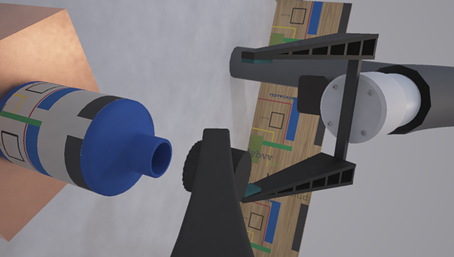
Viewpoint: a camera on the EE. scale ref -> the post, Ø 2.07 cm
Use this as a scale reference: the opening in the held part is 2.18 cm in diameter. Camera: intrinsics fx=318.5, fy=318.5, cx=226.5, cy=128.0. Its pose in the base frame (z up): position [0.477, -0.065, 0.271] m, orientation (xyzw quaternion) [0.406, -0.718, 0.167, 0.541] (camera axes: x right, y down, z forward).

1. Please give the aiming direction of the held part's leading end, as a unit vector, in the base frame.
[0.00, 0.00, -1.00]
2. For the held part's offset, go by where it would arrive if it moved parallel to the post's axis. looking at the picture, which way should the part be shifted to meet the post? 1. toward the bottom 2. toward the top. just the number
1
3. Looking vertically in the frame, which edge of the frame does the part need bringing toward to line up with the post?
The bottom edge
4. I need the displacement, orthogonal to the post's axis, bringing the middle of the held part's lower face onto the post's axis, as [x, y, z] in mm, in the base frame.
[-1.5, 0.3, 0.0]
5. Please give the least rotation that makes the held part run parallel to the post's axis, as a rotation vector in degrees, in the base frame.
[0, 0, 0]
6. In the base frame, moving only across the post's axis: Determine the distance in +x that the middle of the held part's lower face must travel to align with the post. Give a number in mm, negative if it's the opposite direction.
-1.5
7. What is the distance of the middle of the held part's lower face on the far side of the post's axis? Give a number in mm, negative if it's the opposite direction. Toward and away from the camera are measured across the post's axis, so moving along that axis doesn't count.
-1.0
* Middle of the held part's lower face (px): (195, 165)
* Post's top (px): (161, 158)
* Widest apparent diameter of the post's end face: 39 px
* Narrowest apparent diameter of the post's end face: 20 px
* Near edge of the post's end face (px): (151, 155)
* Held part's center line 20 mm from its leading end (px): (233, 176)
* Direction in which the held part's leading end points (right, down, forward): [-0.91, -0.20, 0.36]
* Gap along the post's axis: 20.2 mm
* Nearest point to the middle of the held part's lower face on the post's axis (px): (196, 168)
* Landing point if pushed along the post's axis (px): (161, 156)
